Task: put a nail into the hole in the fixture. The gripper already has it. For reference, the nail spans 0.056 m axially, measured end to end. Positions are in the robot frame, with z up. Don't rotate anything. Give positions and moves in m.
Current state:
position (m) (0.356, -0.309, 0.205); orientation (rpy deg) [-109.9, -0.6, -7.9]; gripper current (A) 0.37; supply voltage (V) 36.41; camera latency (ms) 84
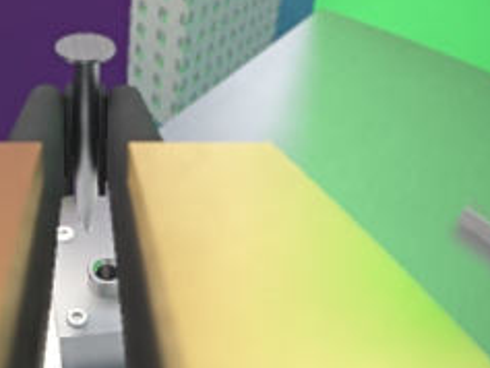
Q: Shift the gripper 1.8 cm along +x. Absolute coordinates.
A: (0.374, -0.309, 0.205)
